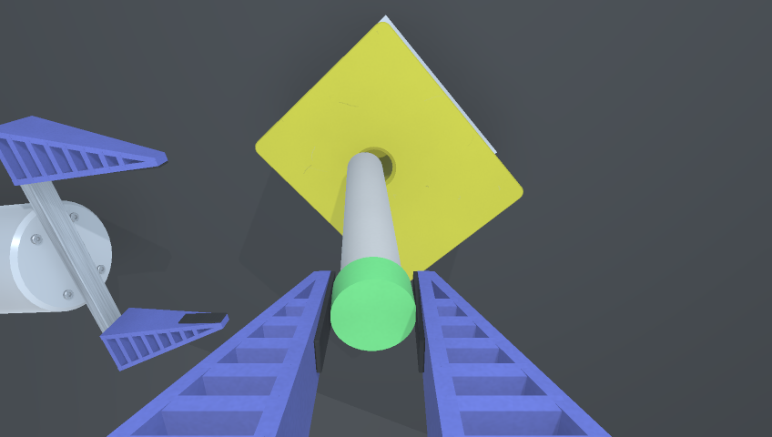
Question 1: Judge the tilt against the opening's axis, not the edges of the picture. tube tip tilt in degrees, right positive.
-4.1
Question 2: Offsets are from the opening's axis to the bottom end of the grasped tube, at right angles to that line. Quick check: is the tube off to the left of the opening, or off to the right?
It's off to the left.
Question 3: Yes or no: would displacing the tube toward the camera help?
No
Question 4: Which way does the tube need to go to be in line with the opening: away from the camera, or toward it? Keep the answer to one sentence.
It needs to go away from the camera.
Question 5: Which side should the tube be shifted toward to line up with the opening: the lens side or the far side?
the far side
